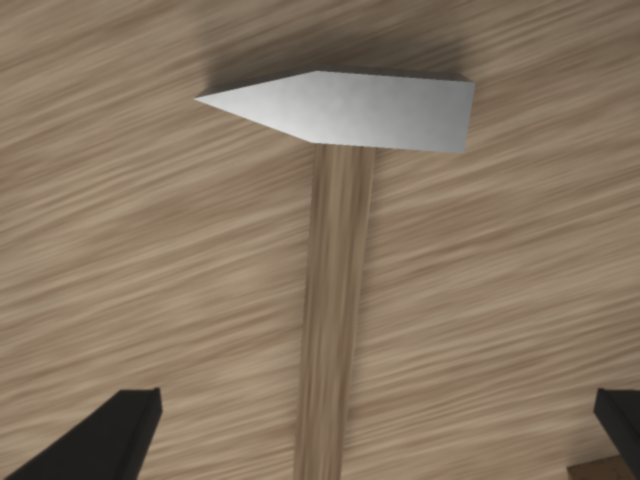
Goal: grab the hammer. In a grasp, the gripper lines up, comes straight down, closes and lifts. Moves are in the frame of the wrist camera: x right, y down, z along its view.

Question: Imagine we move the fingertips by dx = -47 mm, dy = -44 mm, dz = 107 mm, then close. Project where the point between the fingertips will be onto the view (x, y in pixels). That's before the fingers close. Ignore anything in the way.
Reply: (219, 202)

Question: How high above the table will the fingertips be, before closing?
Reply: 7 mm

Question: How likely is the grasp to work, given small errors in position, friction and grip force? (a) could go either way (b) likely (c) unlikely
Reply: c

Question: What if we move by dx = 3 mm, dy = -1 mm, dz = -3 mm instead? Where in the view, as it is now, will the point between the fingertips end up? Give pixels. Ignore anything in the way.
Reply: (394, 400)

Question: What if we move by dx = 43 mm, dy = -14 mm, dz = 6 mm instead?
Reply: (594, 318)

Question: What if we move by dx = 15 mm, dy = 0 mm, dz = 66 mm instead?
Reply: (406, 341)

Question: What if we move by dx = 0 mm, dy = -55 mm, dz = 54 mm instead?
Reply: (359, 147)

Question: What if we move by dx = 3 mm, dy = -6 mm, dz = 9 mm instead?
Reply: (389, 356)

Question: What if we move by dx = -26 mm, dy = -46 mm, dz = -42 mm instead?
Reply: (188, 98)
